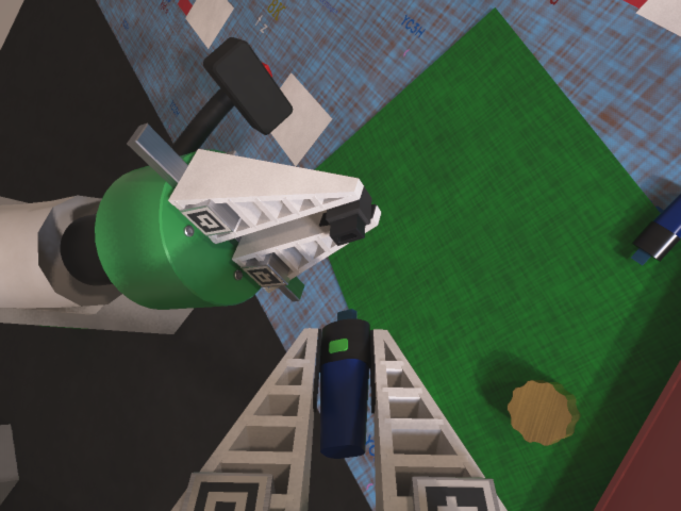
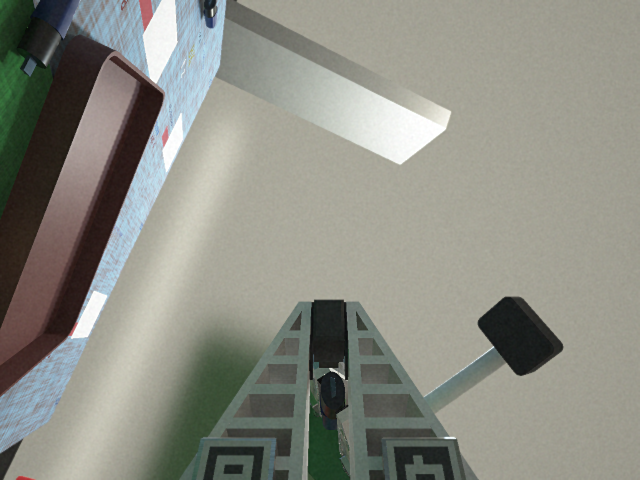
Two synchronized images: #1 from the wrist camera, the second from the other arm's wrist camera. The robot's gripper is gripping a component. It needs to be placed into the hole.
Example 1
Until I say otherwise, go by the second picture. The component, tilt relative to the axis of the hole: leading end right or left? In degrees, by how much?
Right, 1°
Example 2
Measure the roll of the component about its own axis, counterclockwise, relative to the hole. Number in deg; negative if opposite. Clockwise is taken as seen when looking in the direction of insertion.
-5
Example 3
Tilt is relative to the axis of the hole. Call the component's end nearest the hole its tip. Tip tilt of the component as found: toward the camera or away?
As found, the tip is tilted 3° toward the camera.
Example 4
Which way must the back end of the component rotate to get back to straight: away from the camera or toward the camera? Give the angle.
Toward the camera, 3°
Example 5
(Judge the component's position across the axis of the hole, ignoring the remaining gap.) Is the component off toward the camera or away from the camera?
away from the camera
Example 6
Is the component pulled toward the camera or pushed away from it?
pushed
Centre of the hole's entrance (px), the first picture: (346, 237)
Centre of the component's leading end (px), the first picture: (346, 311)
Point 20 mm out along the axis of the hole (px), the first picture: (343, 279)
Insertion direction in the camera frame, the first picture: [0.06, -0.77, 0.63]
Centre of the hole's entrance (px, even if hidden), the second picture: (328, 352)
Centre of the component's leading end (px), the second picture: (333, 384)
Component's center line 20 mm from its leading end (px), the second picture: (332, 400)
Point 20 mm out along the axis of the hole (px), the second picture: (328, 376)
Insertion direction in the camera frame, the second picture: [0.00, -0.63, -0.77]
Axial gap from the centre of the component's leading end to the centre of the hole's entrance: 35.3 mm
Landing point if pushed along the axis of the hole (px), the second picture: (333, 344)
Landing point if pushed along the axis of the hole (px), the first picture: (352, 232)
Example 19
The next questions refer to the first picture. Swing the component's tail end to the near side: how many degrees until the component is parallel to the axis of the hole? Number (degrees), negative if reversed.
-1
